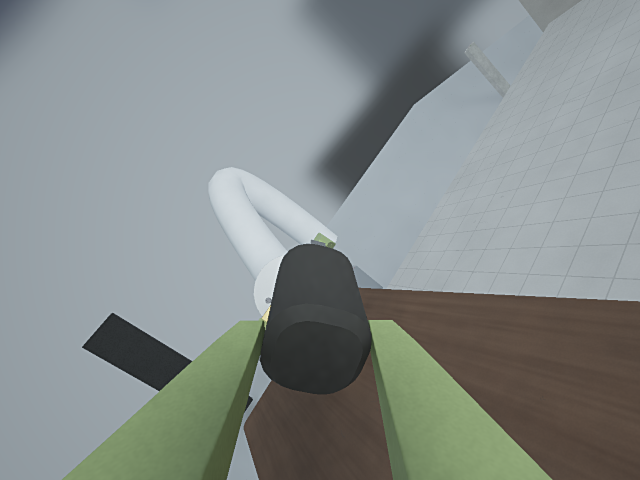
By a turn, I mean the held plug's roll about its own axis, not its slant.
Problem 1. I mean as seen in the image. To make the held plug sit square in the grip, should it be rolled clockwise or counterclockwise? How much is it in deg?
Counterclockwise, 17°
